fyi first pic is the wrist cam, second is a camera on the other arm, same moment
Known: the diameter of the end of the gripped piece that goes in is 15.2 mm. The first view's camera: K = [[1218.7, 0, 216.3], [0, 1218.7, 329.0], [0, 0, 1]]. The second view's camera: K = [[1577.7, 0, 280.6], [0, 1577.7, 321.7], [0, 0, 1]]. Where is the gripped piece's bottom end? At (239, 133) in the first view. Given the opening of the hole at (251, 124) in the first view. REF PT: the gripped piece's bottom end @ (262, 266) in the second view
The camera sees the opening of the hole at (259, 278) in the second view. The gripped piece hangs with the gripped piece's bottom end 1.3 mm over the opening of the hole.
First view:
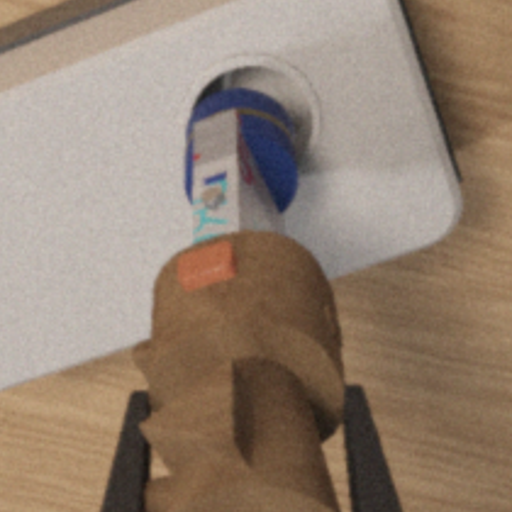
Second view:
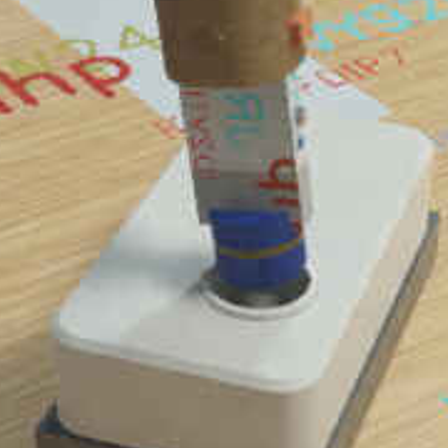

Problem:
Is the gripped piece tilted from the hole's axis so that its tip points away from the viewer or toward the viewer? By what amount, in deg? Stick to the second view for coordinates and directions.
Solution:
6° toward
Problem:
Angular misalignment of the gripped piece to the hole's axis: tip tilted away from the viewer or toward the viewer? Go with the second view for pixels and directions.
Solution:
Toward
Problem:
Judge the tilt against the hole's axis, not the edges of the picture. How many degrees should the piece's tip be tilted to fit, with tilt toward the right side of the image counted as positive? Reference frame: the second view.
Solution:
-7°
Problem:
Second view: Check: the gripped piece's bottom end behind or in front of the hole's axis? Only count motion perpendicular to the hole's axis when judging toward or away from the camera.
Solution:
Behind
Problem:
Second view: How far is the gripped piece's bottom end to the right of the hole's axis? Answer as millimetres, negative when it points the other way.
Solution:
0.5
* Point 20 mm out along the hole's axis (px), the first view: (254, 188)
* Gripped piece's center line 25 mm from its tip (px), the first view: (242, 243)
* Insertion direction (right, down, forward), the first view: [0.01, -0.54, 0.84]
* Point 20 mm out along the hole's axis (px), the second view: (260, 176)
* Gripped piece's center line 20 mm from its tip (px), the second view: (248, 158)
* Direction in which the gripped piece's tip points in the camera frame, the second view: [0.11, 0.85, 0.51]
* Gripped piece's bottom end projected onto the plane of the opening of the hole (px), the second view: (262, 273)
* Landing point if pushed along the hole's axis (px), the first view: (239, 129)
